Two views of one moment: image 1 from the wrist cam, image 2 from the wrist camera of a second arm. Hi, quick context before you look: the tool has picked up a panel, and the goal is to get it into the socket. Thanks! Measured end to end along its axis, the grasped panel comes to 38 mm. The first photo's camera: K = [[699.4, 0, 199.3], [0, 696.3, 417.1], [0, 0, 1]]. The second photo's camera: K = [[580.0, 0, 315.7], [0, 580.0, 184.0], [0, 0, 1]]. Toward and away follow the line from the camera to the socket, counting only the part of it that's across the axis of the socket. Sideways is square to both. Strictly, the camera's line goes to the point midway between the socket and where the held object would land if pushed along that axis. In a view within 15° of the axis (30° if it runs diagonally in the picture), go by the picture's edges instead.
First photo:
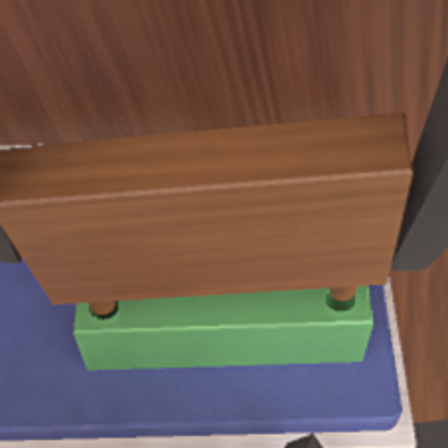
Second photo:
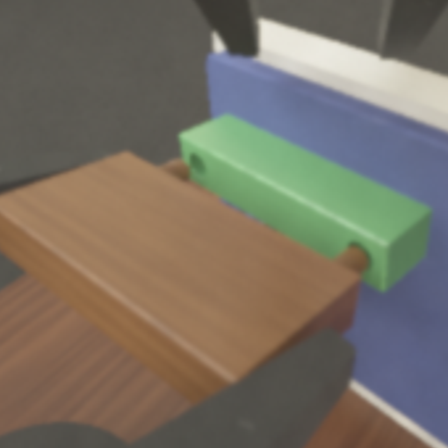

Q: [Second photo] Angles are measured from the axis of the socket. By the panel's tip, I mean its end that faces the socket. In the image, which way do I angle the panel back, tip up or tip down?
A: Tip up

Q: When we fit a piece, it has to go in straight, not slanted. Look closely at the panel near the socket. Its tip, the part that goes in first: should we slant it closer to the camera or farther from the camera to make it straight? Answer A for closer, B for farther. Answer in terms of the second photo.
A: A

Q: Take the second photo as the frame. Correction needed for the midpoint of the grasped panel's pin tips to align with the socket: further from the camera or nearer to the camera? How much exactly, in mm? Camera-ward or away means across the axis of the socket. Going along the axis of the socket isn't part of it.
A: 0 mm

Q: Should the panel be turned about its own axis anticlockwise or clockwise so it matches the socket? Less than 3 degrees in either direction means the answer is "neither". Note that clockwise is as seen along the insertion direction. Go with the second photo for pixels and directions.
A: neither
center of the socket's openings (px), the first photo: [221, 302]
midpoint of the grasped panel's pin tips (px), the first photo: [220, 297]
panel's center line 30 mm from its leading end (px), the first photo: [200, 196]
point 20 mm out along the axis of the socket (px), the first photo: [218, 231]
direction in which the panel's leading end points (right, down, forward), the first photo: [0.13, 0.35, 0.93]
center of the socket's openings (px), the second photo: [269, 205]
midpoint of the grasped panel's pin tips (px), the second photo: [262, 209]
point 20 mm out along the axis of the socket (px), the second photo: [190, 254]
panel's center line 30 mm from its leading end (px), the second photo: [137, 278]
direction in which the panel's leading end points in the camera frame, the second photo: [0.60, -0.34, 0.73]
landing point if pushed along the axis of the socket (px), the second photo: [270, 205]
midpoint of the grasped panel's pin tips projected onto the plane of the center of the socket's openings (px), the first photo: [220, 303]
